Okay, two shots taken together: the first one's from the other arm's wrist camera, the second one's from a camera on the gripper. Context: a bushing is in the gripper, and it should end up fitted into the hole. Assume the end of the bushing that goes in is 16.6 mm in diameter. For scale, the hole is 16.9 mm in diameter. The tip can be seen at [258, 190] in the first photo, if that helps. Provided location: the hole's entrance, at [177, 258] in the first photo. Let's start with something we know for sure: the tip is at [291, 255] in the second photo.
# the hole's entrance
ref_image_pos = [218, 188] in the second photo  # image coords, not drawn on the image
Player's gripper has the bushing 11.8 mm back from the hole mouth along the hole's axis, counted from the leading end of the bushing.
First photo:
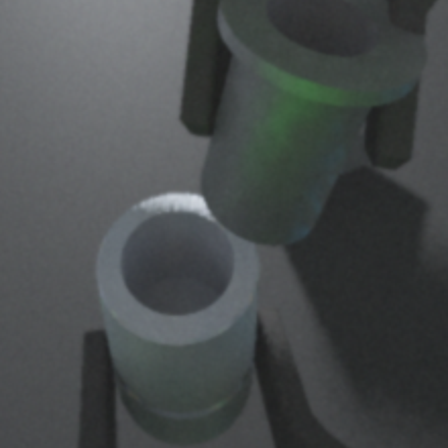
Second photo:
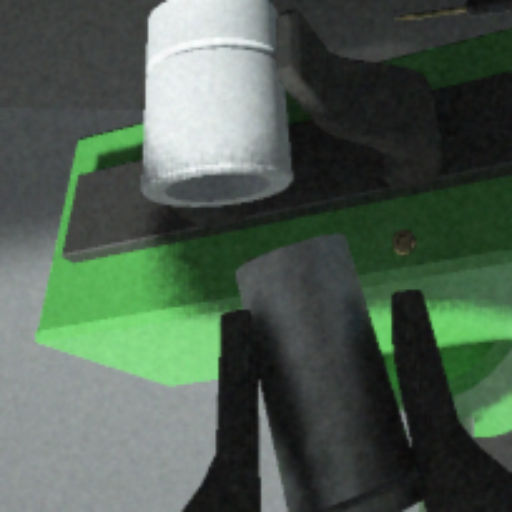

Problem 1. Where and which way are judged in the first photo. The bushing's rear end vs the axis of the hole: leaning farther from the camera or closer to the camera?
closer

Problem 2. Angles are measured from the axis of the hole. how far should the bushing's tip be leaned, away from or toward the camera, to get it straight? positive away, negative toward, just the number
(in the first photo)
-2°

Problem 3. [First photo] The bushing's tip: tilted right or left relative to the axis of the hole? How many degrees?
11 deg left

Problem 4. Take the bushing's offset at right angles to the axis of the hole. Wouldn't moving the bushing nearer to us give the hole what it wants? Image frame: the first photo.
Yes

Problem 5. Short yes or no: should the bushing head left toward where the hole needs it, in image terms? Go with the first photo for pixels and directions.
Yes

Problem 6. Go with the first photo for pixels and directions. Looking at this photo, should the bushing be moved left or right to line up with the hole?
It should be moved left.
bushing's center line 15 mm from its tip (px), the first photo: [286, 114]
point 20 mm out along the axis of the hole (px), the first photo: [171, 162]
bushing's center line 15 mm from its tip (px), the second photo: [322, 374]
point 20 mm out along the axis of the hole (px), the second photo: [221, 333]
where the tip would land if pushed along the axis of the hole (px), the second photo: [284, 172]
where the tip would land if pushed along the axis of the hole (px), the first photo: [256, 243]

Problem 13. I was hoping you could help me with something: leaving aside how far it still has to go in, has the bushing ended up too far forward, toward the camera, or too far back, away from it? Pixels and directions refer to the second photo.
forward

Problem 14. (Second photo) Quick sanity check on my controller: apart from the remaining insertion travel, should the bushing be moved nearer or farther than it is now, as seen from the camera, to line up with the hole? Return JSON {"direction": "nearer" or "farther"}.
{"direction": "farther"}
